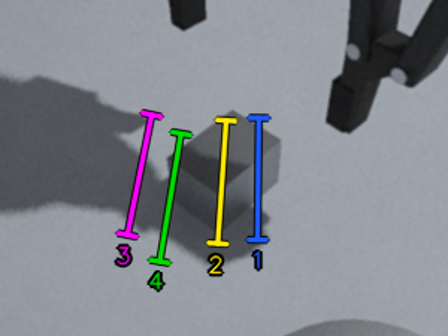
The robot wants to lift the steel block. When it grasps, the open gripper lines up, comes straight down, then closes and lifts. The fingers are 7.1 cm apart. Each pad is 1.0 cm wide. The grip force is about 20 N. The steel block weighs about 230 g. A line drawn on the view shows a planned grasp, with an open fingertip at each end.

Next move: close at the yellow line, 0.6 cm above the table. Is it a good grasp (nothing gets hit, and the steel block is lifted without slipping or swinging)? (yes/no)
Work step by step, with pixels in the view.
Open fingertips: [217, 243] and [226, 120]
Way in: clear.
The fingers overlap it by 2.1 cm from their tips.
Width at the pads: 4.7 cm
Once gripped, the pads press on it head-on.
Weight: about 230 g
Center of mass: [225, 170], 0.2 cm horizontally from the middle of where it's gripped
The pads can hold that.
Answer: yes
